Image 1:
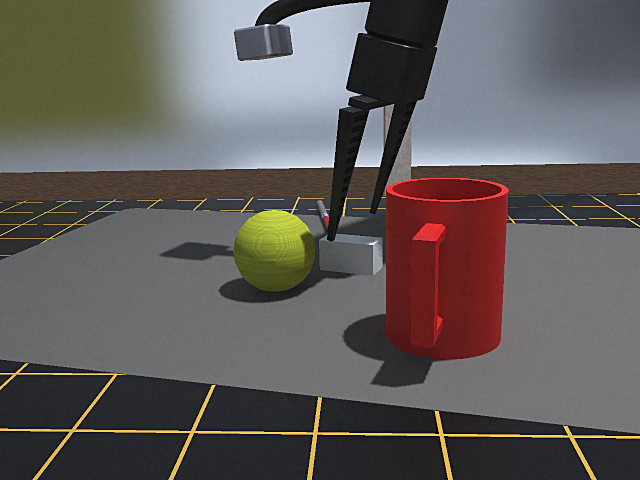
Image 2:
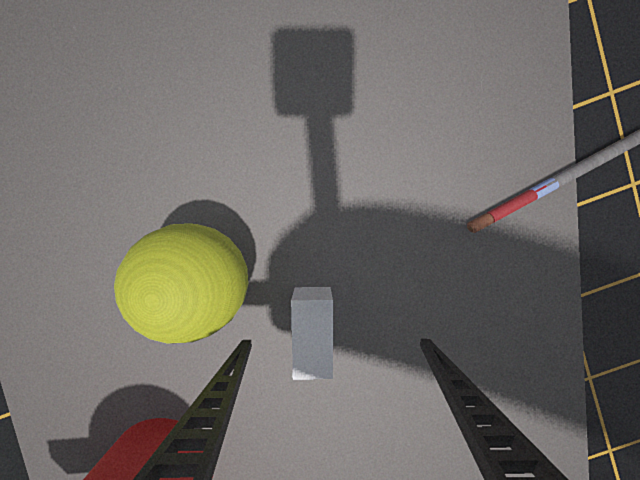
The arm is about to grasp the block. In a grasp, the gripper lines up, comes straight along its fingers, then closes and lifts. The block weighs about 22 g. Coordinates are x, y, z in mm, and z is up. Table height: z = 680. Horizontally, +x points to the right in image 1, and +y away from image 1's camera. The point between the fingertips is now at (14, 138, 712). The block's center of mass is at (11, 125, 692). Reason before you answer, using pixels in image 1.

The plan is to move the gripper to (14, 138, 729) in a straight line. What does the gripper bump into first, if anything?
Path of the gripper's tip: (353, 225) to (352, 205)
Height above the table: 32 mm to 49 mm
Nothing is in the way.
Answer: Nothing
